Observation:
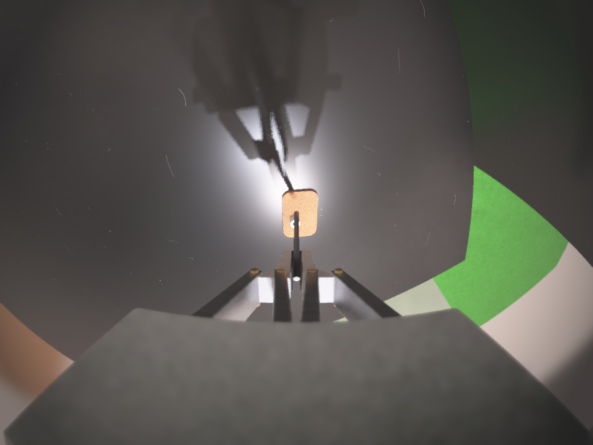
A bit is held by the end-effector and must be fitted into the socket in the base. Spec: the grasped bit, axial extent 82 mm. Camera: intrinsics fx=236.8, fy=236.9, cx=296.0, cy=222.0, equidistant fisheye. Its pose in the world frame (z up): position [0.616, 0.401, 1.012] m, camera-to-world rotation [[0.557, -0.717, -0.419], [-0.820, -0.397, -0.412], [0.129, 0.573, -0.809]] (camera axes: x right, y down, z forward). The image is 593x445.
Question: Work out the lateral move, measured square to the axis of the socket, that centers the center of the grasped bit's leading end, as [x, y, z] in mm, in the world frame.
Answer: [-19.2, -13.7, 0.0]
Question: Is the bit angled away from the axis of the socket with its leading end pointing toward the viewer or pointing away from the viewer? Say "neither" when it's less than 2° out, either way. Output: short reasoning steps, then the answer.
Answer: Leading end at (296, 212)
50 mm back along its center line: (296, 248)
If it were straight, that would be at (304, 246)
The difference has a component of 0.6 px away from the viewer
At about 0.91 px/mm, that's 0.6 / 0.91 = 0.7 mm
Its rear end leans asin(0.7 / 50) = 1° that way, so its leading end points toward the viewer
So: neither
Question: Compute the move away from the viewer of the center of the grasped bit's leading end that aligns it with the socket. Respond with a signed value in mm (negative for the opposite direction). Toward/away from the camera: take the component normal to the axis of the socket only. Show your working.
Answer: Leading end at (296, 212), socket at (295, 223)
Gap along the axis ≈ 14.1 mm
Pushed straight in, it lands at (294, 205)
Its miss has a component of 18.3 px toward the viewer
Scale that way ≈ 0.78 px/mm
Offset = 18.3 / 0.78 = 23.5 mm
So: 23.5
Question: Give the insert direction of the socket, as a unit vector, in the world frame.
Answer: [0.00, 0.00, -1.00]
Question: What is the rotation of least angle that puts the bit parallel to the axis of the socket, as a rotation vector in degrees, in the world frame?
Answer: [5, 6, 0]
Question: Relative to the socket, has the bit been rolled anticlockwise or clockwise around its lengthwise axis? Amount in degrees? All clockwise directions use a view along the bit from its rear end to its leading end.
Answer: Hard to tell from this view: probably between 20° clockwise and 38° anticlockwise. I'd look again from closer, or from another side.
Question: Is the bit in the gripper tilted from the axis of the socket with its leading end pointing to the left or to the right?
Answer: right
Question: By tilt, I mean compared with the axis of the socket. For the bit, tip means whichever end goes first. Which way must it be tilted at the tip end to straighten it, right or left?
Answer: left
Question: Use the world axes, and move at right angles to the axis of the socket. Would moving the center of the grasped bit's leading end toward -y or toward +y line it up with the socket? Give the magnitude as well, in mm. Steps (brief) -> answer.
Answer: Move to the right ≈ -3.7 mm, along [0.70, -0.71, 0.00]
Move away from the viewer ≈ 23.3 mm, along [-0.71, -0.70, 0.00]
y: -3.7 × -0.71 + 23.3 × -0.7 = -13.7 mm
So: -y, 13.7 mm
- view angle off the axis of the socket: 36°
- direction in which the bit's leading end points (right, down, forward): [0.00, -0.61, 0.79]
